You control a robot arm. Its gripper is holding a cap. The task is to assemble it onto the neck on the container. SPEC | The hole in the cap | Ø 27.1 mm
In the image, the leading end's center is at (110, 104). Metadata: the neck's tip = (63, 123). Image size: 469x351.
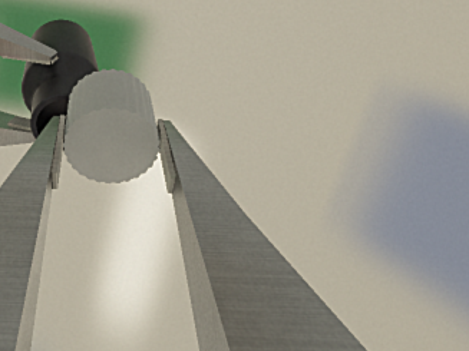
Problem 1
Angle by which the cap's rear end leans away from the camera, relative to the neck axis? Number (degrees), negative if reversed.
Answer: 5.5
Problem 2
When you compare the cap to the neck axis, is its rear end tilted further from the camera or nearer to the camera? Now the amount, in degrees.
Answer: 5.5 degrees further
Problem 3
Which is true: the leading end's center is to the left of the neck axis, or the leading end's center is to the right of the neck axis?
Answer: right
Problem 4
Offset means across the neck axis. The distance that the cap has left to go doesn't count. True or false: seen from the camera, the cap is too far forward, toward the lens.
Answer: True
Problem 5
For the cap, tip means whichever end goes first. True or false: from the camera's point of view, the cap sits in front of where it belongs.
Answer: True
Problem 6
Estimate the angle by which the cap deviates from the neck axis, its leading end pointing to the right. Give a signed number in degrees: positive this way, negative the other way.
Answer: 7.4
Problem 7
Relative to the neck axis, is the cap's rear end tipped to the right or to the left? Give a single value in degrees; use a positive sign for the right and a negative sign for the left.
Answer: -7.4
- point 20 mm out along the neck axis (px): (64, 158)
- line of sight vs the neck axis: 33.2 degrees
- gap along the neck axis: 2.6 mm
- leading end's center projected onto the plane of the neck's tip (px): (109, 100)
